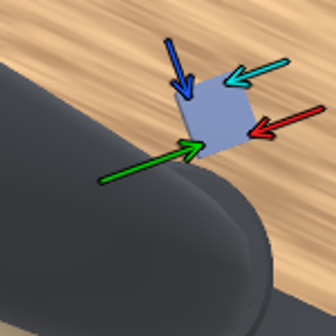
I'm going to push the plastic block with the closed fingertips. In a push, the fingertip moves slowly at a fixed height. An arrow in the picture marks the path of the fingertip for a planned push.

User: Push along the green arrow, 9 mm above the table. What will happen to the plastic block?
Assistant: It slides, and turns counterclockwise by about 45° (seen from above).
